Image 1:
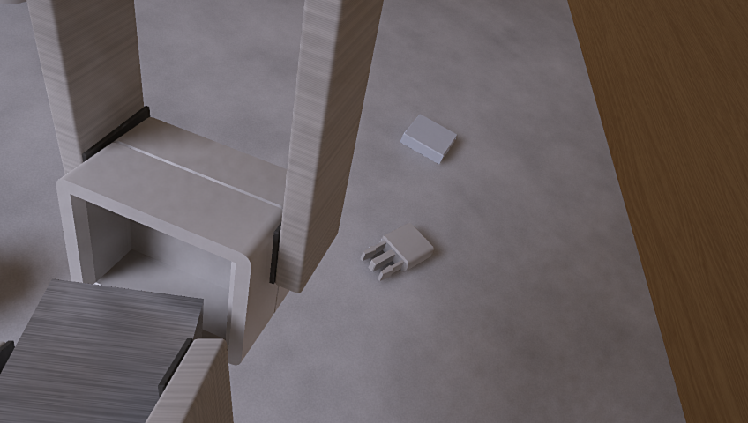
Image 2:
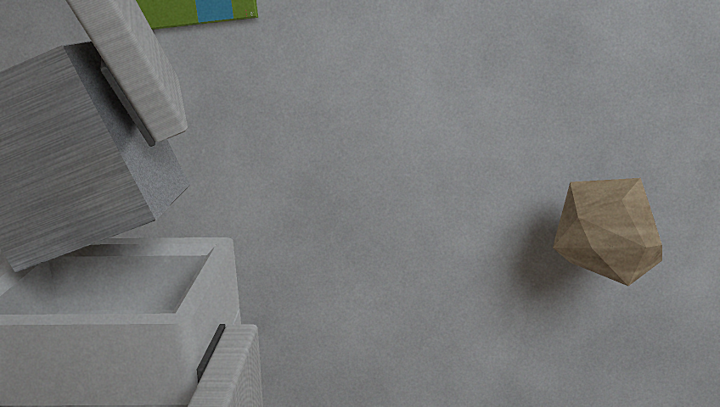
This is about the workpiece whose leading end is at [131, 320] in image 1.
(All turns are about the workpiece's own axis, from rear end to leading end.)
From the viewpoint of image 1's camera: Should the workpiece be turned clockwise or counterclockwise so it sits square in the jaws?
counterclockwise

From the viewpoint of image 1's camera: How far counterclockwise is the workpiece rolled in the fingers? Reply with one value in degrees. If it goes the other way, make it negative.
-12.7

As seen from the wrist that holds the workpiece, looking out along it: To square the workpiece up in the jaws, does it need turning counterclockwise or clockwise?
counterclockwise
